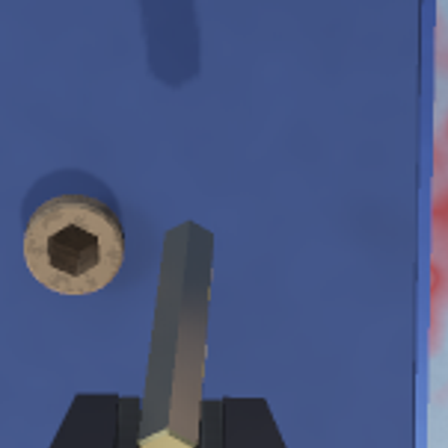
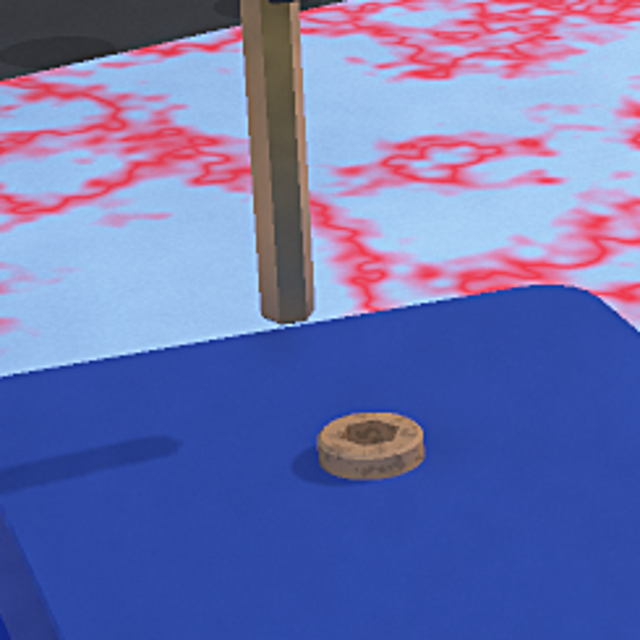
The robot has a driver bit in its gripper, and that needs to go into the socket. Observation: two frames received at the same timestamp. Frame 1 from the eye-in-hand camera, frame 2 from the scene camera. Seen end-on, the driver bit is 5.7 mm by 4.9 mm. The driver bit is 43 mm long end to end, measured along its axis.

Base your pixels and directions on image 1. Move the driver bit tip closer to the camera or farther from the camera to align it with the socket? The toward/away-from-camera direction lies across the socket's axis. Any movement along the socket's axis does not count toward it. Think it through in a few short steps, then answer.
Image 1: leading end at (189, 244), socket at (73, 250)
Image 2: leading end at (288, 315), socket at (370, 432)
Let g be the gap along the axis, d the offset away from image 1's camera, and s the offset to the right in image 1
s ≈ 11.8 mm
In image 1 it looks -2.3 mm out along the axis: 0.4 g + 0.91 d - 0.06 s = -2.3
In image 2 it looks 12.6 mm out along the axis: 0.9 g + 0.07 d + 0.42 s = 12.6
Solving: g = 8.9 mm, d = -5.7 mm
Final answer: farther
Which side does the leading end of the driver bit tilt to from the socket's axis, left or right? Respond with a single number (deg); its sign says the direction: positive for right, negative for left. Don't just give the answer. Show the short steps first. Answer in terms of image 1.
Leading end at (189, 244)
30 mm back along its center line: (174, 383)
If it were straight, that would be at (187, 380)
The difference has a component of 12.3 px left
At about 11.43 px/mm, that's 12.3 / 11.43 = 1.1 mm
Its rear end leans asin(1.1 / 30) = 2° that way, so its leading end points right
Final answer: 2
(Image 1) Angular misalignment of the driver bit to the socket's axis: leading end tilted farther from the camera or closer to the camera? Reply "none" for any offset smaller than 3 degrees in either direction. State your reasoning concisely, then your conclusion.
If it were straight, the driver bit would be seen about 23° from end-on
It's seen about 24° from end-on
Its rear end leans 24 - 23 = 1° farther from the camera, so its leading end points closer to the camera
Final answer: none
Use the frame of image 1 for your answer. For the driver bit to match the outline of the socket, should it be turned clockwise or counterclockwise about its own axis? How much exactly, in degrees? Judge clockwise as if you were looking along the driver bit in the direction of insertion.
counterclockwise, 4 degrees
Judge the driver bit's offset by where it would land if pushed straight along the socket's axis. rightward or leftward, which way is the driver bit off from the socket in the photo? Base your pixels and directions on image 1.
rightward
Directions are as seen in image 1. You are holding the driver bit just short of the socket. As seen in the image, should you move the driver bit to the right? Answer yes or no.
No
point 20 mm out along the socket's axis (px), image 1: (61, 333)
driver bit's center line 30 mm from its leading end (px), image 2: (271, 32)
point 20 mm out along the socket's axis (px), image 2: (357, 246)
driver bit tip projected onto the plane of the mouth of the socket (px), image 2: (294, 393)
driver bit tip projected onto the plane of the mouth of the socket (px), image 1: (189, 210)
